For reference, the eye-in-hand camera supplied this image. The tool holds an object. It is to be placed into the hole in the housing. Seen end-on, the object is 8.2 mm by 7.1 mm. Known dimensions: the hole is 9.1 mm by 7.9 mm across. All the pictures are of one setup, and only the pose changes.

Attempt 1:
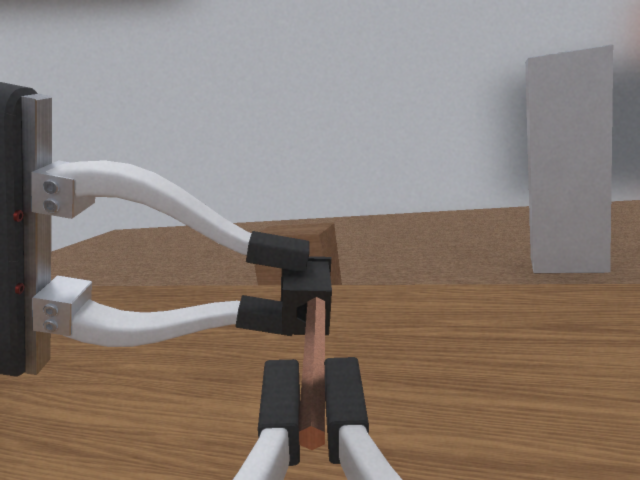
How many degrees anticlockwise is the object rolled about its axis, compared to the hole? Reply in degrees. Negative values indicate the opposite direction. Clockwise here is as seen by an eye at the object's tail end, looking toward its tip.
4.0
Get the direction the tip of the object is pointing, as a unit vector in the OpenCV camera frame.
[0.01, -0.35, 0.94]
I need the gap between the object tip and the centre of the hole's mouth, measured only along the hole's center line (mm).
5.3 mm

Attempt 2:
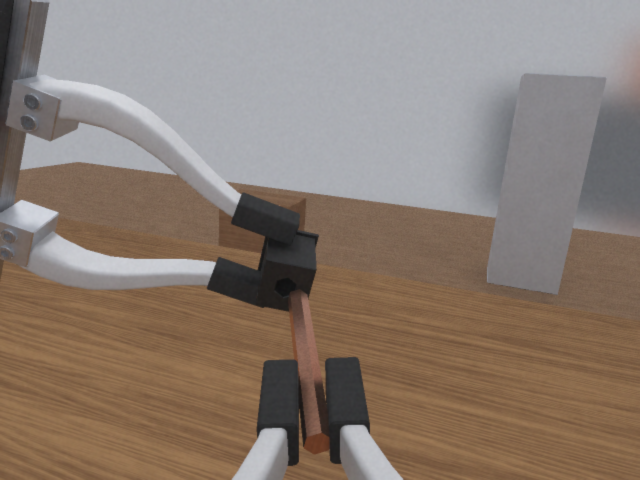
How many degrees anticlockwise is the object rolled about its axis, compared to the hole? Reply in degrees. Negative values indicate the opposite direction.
0.7
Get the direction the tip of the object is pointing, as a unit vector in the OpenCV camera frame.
[-0.12, -0.43, 0.90]
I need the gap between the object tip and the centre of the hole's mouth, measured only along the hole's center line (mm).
1.3 mm

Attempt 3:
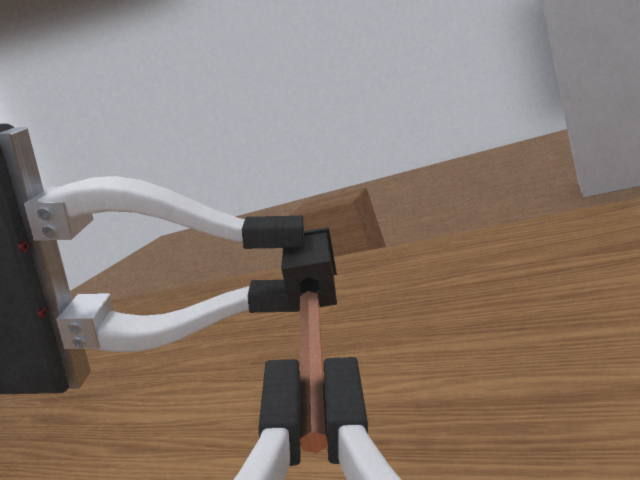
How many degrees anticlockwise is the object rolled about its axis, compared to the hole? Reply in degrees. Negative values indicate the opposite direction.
0.0
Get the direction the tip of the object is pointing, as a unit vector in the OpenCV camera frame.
[-0.04, -0.41, 0.91]
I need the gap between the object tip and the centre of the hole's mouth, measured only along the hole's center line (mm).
10.5 mm

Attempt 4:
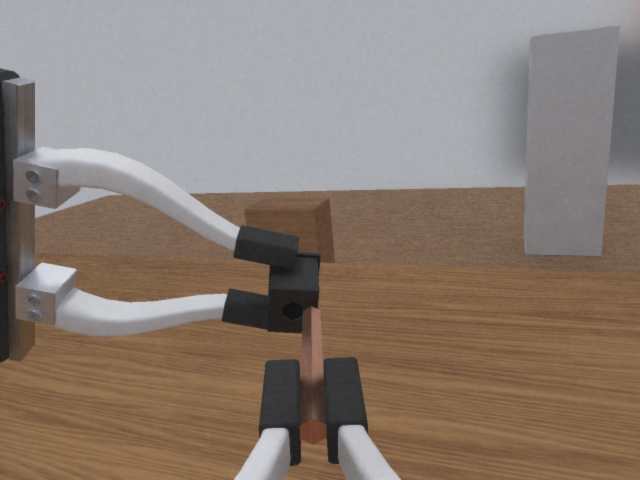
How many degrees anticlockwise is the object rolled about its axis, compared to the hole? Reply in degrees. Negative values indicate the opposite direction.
6.2
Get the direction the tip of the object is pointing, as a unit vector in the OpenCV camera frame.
[-0.02, -0.27, 0.96]
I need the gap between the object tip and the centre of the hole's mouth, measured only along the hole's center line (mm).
4.4 mm

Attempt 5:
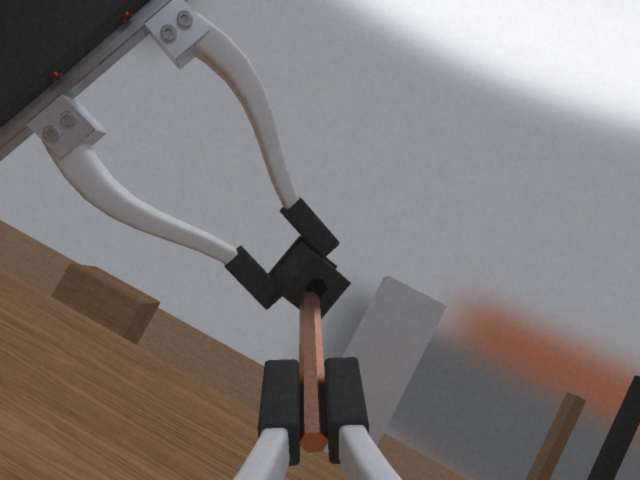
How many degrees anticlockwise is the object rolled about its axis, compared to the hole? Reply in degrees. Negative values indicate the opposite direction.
20.2
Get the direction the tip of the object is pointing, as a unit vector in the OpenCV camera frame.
[-0.04, -0.41, 0.91]
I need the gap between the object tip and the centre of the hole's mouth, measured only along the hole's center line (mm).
1.4 mm

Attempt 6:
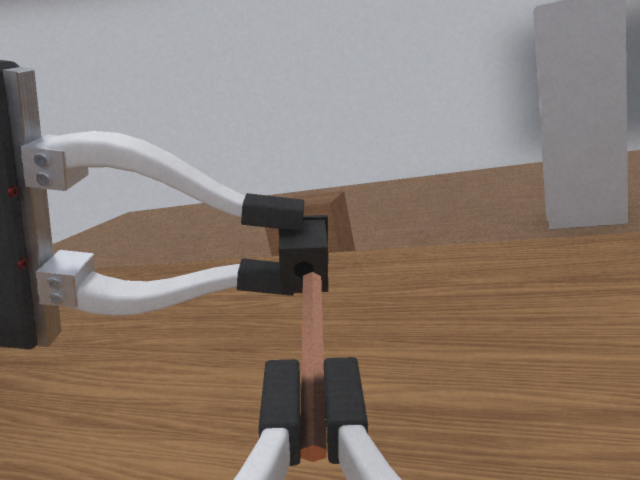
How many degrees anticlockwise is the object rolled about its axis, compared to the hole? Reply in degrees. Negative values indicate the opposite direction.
-3.5
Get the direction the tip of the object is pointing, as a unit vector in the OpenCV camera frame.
[-0.02, -0.58, 0.82]
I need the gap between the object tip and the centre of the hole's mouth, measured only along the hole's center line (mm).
13.6 mm
